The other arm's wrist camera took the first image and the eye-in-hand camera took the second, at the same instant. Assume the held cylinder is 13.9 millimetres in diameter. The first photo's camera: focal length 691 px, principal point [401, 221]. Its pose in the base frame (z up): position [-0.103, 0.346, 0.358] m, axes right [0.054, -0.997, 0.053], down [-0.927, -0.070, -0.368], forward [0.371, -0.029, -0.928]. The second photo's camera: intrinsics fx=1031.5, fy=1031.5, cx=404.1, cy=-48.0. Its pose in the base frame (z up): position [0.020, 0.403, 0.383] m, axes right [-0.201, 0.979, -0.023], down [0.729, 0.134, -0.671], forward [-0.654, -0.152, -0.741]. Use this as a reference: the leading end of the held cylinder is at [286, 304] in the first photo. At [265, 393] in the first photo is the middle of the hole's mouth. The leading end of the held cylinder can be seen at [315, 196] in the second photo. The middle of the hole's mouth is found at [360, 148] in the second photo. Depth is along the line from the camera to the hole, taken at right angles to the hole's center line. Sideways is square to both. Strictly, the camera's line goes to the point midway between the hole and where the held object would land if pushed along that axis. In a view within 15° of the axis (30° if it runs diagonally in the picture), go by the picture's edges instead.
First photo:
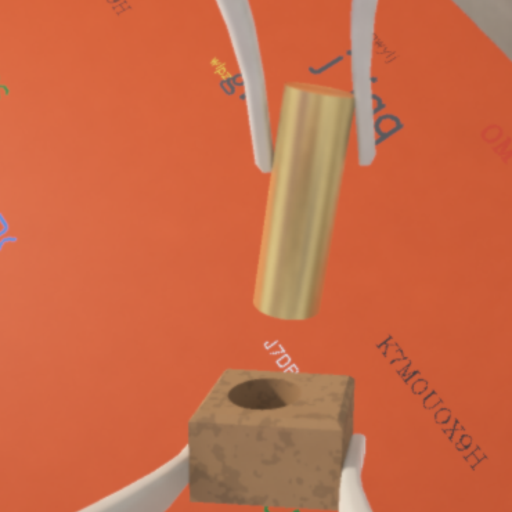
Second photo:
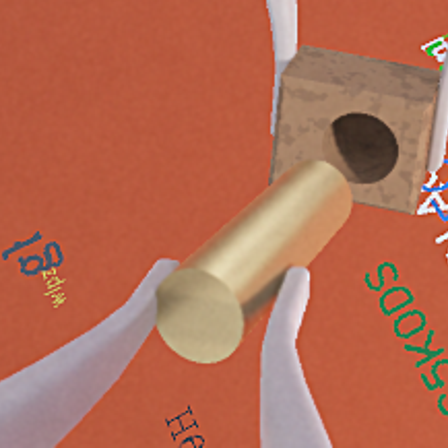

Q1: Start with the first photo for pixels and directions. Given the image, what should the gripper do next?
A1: Tilt the held cylinder's back end 7 deg left and 7 deg to the far side, pivoting on its leading end. Shift the held cylinder 4 mm left. Then push it straight in.
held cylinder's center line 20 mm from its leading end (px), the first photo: [301, 214]
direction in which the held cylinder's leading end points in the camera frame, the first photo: [-0.19, 0.94, 0.28]
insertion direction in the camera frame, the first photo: [-0.04, 0.98, 0.19]
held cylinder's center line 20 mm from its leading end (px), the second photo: [270, 242]
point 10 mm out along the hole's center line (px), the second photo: [349, 171]
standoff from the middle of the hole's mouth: 20 mm
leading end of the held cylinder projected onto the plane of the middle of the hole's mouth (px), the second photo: [338, 149]
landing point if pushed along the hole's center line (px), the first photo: [285, 392]
